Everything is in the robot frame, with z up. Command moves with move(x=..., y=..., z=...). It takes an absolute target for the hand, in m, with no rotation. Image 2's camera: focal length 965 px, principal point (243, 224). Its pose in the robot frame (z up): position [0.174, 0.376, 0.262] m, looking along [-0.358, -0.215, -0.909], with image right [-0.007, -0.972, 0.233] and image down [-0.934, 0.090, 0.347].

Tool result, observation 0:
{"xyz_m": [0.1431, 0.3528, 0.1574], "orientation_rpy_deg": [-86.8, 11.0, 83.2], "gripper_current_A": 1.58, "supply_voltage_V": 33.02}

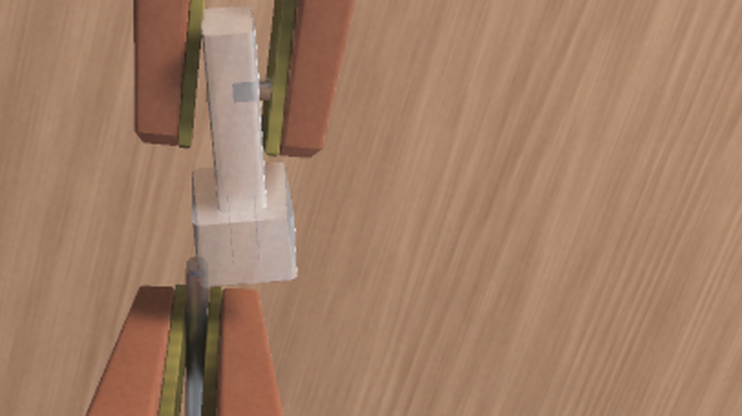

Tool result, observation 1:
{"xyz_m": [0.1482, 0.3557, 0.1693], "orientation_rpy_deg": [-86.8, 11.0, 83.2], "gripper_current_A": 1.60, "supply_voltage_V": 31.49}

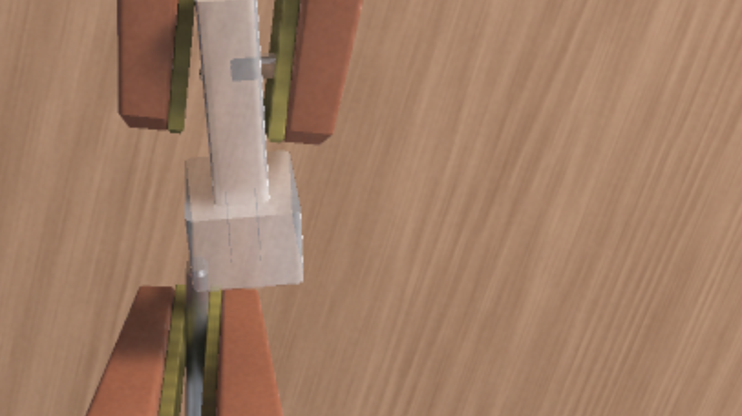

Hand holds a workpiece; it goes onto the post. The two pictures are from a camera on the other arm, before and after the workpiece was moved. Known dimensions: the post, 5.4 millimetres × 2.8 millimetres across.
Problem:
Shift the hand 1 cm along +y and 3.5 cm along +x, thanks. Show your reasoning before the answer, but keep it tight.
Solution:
Now at [0.1482, 0.3557, 0.1693]
Move by [0.0350, 0.0100, 0.0000]
x: 0.1482 + 0.0350 = 0.1832
y: 0.3557 + 0.0100 = 0.3657
z: 0.1693 + 0.0000 = 0.1693
=> move(x=0.1832, y=0.3657, z=0.1693)

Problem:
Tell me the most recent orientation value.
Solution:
[-86.8, 11.0, 83.2]

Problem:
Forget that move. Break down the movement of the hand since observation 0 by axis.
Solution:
[0.0051, 0.0029, 0.0119]
